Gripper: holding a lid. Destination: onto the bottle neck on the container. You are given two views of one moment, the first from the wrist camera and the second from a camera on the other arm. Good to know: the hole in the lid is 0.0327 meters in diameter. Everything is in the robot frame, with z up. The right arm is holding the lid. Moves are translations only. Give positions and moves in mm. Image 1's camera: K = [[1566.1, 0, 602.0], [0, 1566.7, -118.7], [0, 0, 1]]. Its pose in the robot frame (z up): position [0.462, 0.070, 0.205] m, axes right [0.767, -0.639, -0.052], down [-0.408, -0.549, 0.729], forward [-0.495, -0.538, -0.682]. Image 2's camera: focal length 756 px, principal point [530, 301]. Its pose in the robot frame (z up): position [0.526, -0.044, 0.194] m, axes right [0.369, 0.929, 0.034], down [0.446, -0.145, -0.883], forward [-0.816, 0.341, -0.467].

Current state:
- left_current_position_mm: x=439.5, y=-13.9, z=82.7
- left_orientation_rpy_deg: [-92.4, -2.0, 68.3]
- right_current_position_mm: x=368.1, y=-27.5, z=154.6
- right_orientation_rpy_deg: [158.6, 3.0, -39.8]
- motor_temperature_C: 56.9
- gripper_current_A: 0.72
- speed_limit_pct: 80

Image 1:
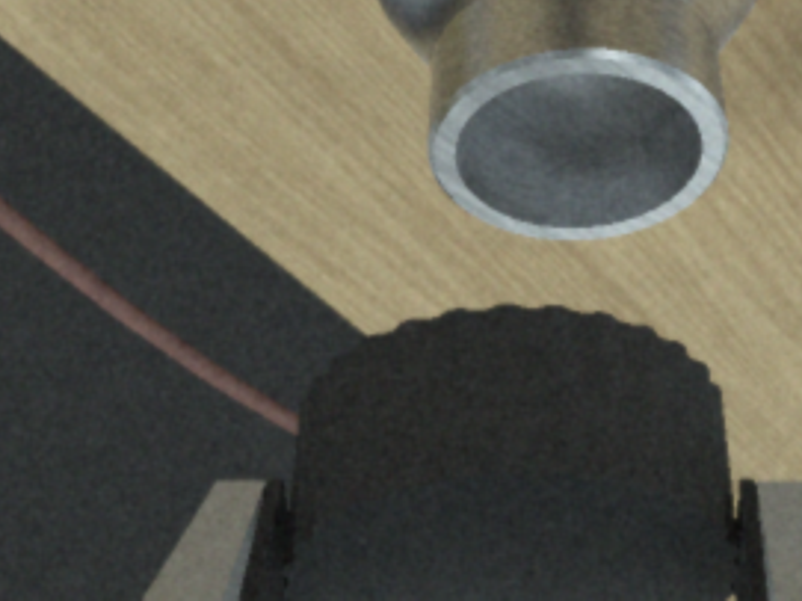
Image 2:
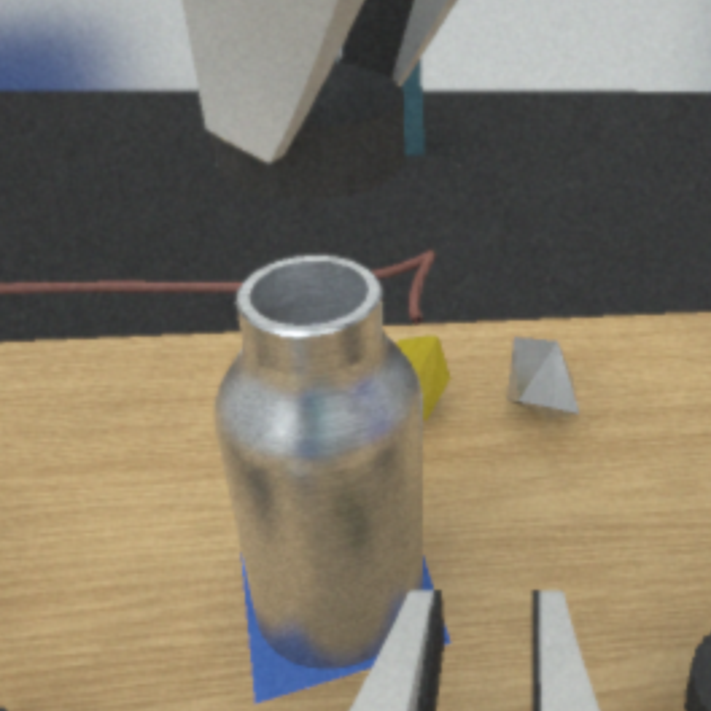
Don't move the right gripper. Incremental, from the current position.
x=0.0, y=0.0, z=0.0
